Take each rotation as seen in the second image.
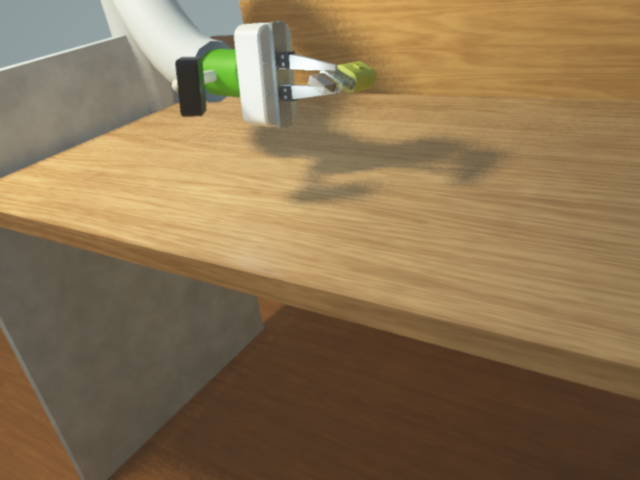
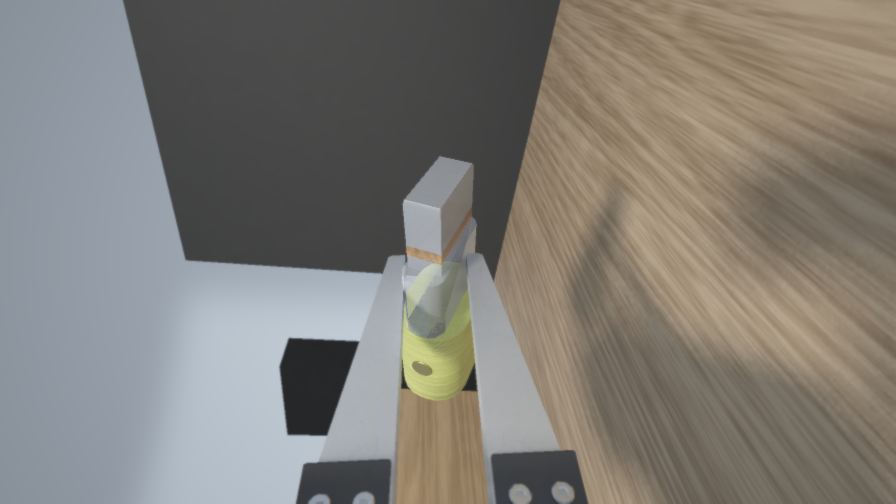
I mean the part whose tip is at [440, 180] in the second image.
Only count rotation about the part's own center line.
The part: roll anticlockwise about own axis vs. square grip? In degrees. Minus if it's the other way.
-24.6
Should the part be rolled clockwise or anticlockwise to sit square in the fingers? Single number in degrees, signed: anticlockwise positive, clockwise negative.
24.6
